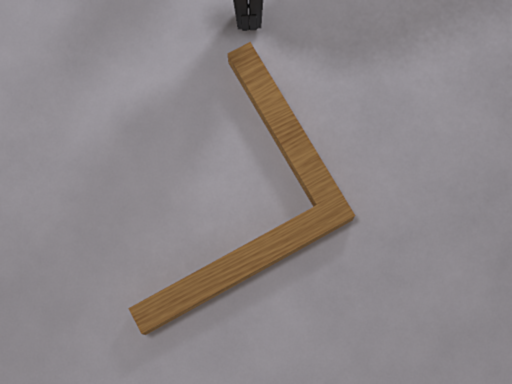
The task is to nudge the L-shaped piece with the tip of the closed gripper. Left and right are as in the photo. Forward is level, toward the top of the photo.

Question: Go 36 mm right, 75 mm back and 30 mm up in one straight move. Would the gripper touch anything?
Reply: Yes
